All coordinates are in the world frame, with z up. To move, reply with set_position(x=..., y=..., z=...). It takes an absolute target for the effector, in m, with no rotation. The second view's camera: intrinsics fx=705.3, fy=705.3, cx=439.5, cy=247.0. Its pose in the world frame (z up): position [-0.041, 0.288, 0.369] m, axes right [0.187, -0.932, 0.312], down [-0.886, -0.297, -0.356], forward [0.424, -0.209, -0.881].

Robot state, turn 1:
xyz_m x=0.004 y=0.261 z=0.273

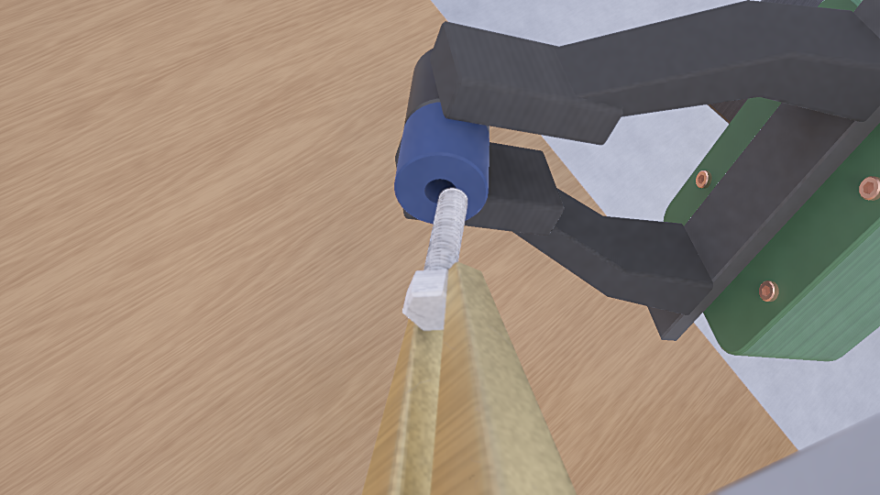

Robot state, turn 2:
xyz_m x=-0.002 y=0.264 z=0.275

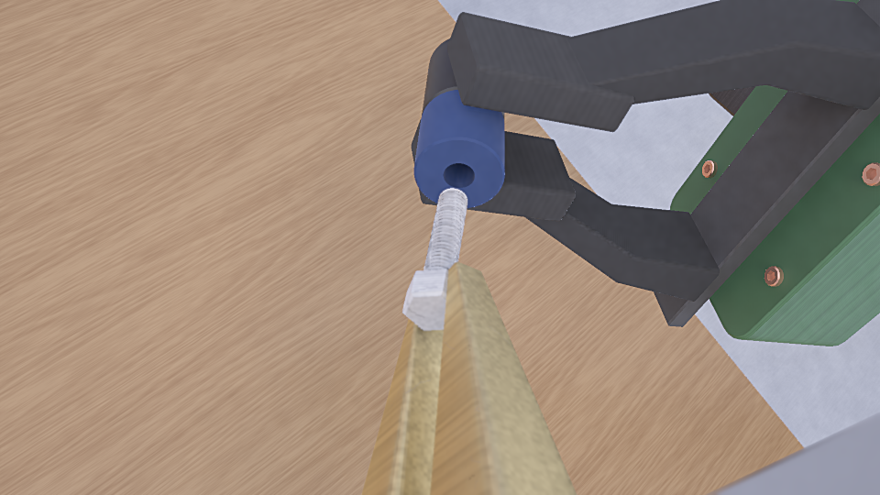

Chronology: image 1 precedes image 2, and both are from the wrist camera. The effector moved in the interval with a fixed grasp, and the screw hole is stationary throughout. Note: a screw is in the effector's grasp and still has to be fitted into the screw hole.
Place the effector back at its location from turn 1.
set_position(x=0.004, y=0.261, z=0.273)
